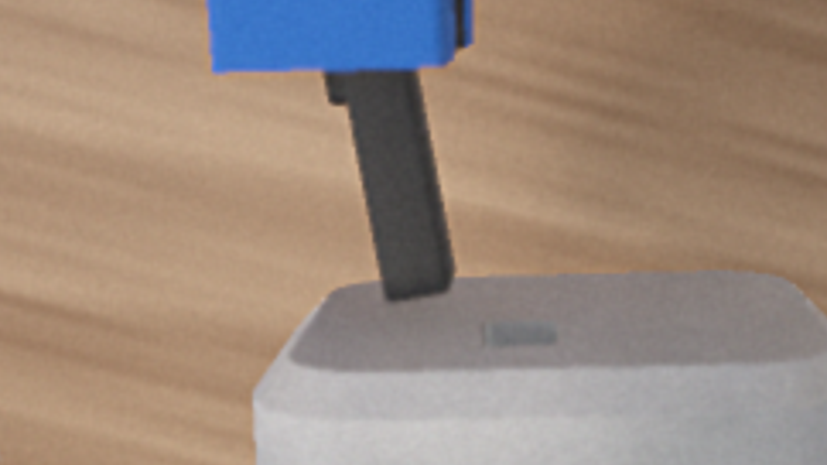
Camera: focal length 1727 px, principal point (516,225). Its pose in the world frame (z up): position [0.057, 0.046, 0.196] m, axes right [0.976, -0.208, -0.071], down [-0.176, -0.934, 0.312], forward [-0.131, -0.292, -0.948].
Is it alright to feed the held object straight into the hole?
Not yet. Swing the held object's tail end 9° right, pivoting on its tip. Shift the held object 6.4 mm right and 6.1 mm toward the camera. Then push it straight in.
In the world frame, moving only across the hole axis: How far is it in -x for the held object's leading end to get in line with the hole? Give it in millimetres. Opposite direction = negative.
-7.1
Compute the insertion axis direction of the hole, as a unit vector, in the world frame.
[-0.17, -0.97, 0.16]
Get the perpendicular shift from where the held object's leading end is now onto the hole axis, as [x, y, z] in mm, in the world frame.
[7.1, -0.3, 5.3]
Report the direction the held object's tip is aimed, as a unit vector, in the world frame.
[-0.02, -0.99, 0.15]
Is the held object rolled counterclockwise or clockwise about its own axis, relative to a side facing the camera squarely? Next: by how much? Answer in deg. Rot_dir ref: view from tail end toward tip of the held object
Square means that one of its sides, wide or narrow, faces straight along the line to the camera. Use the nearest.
clockwise, 7°
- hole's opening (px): (519,333)
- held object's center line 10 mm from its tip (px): (394,147)
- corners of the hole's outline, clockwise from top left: (483,322), (556,320), (556,345), (479,347)
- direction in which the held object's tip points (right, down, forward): [0.18, 0.97, 0.15]
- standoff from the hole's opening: 2.0 mm
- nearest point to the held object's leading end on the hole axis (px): (518,303)
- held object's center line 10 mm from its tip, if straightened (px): (416,144)
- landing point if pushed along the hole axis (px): (423,317)
